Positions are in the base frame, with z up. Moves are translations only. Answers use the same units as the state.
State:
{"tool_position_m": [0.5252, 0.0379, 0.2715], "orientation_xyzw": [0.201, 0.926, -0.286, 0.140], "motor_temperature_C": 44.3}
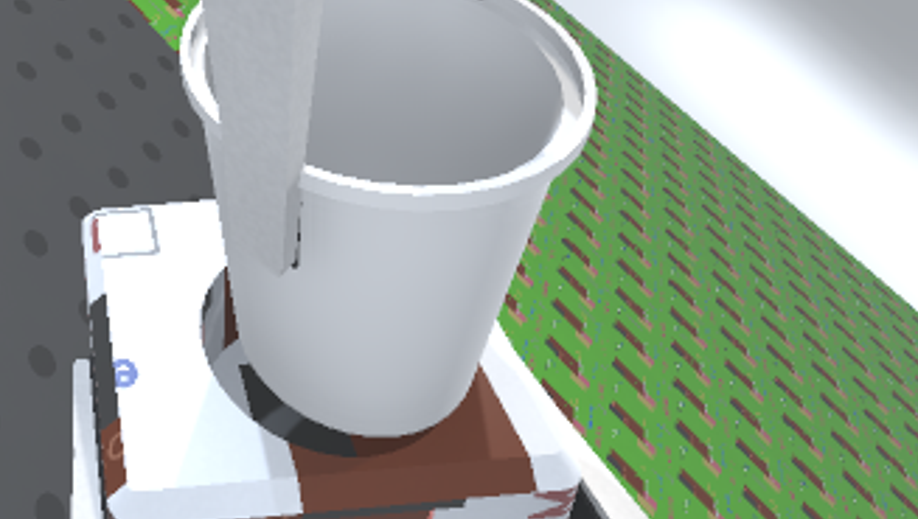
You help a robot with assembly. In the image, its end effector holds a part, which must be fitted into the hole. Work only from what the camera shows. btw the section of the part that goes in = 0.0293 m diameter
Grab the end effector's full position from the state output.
[0.5252, 0.0379, 0.2715]
